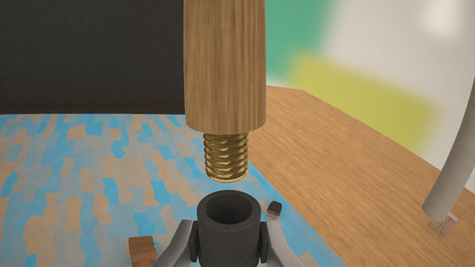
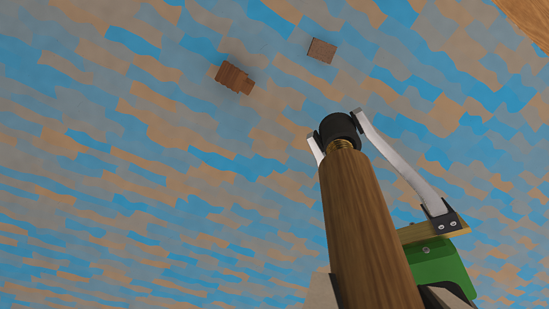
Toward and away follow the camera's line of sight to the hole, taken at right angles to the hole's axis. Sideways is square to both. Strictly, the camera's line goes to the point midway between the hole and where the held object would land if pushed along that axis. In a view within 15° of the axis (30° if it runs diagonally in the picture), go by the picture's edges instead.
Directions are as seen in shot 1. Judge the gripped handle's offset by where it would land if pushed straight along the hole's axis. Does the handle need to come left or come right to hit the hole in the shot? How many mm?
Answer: Right, 1 mm

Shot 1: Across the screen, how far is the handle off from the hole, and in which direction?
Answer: 1 mm to the left

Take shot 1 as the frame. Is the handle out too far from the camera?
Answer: Yes

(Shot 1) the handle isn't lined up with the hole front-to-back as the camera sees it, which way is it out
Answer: back, away from the camera

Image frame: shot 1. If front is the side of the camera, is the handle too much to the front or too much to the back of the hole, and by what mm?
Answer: Too much to the back, 7 mm.
